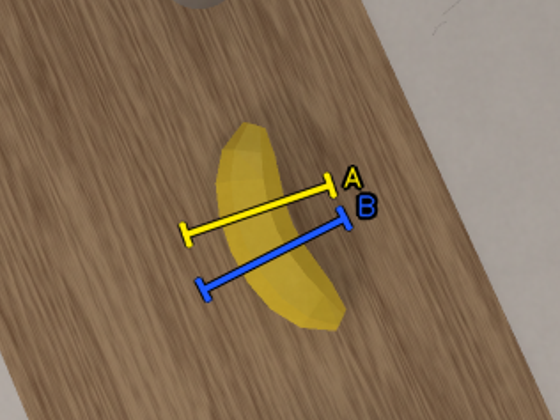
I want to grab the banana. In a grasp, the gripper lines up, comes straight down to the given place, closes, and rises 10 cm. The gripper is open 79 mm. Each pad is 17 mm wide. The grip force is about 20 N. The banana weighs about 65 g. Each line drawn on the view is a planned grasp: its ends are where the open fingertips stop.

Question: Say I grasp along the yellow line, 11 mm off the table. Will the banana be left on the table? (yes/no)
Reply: no
